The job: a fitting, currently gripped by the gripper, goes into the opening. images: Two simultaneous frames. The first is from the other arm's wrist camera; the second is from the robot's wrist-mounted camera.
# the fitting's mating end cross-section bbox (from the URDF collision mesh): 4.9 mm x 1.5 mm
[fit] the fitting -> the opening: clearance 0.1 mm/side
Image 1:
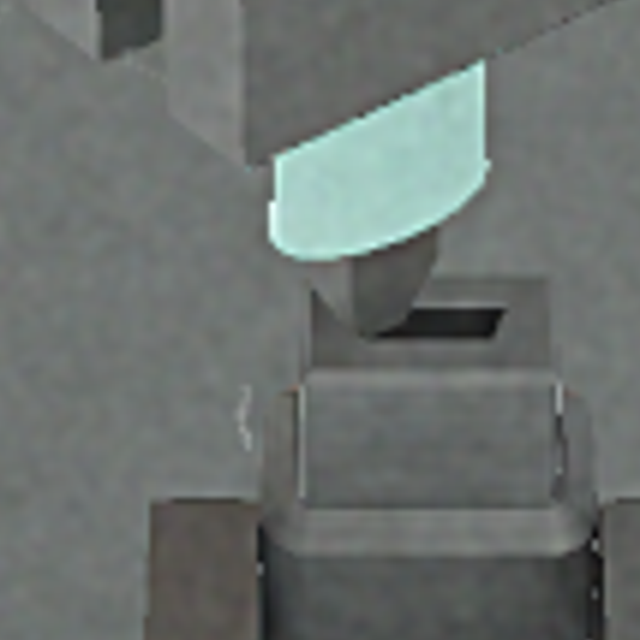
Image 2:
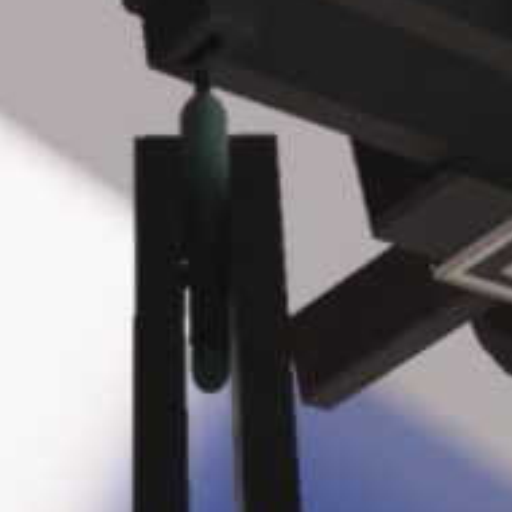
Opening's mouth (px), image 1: [430, 321]
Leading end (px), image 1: [379, 326]
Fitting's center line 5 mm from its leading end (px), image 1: [380, 211]
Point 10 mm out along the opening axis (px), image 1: [433, 113]
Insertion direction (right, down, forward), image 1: [0.00, 0.71, 0.70]
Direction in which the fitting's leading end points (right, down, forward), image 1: [0.00, 0.80, 0.61]
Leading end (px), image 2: [201, 77]
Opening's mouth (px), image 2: [201, 52]
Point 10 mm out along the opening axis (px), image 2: [216, 146]
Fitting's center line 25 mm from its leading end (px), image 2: [208, 318]
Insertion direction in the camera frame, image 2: [-0.12, -0.76, 0.64]
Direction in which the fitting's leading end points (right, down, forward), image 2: [-0.02, -0.70, 0.71]
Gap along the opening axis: 1.1 mm
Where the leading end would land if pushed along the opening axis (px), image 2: [200, 67]
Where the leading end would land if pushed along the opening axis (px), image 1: [379, 348]
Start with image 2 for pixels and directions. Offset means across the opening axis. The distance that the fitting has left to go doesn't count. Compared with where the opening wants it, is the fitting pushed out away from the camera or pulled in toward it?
Pushed out
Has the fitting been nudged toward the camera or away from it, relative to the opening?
Away from it
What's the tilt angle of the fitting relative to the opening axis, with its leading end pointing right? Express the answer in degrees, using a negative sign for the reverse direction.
5
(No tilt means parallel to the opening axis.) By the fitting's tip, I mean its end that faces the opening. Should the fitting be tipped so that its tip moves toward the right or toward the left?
Its tip should move toward the left.
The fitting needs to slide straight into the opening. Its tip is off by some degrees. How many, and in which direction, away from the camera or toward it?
5 degrees, away from the camera.
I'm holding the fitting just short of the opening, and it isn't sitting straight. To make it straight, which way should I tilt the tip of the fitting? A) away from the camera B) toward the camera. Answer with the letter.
B
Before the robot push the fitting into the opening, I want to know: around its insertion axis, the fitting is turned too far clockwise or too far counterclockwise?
Too far counterclockwise
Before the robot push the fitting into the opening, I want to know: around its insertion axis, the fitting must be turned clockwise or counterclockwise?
Clockwise
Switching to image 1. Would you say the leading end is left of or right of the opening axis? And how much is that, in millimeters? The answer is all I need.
Left, 1.7 mm
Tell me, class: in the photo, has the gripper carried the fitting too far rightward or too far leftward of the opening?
It has carried it too far leftward.
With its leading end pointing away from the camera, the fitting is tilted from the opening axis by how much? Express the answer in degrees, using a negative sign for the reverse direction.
-7
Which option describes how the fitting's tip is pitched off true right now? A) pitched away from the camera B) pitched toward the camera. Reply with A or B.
B
